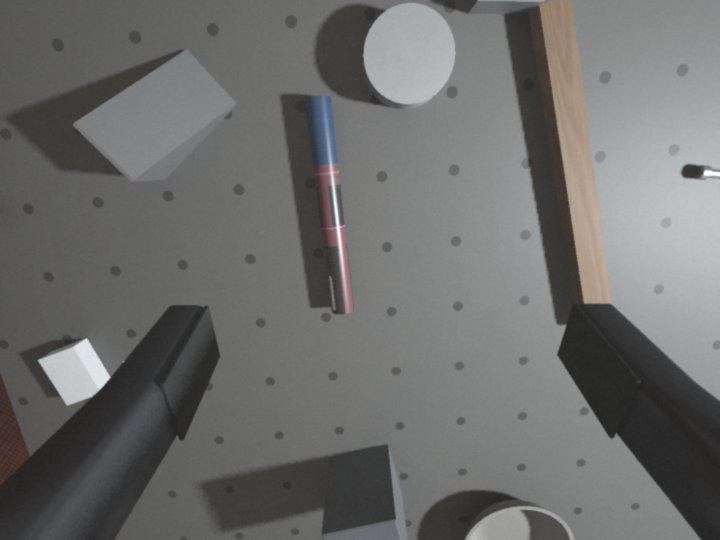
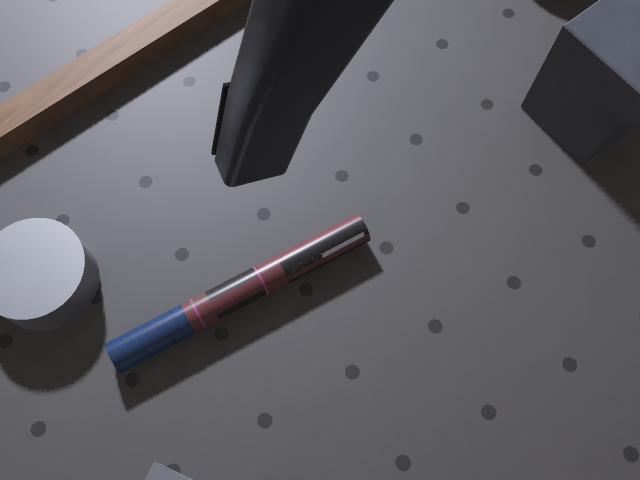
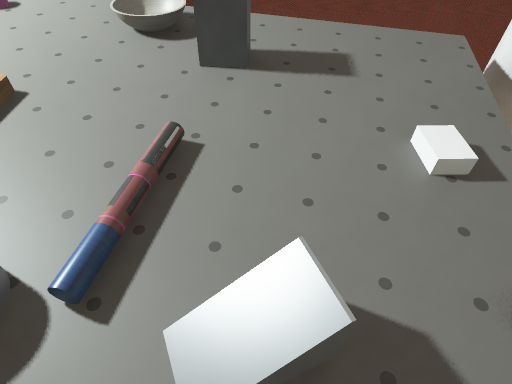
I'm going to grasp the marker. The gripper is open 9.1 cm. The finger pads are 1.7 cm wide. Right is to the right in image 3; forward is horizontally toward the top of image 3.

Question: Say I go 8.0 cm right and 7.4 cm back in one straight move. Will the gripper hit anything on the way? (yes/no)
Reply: no
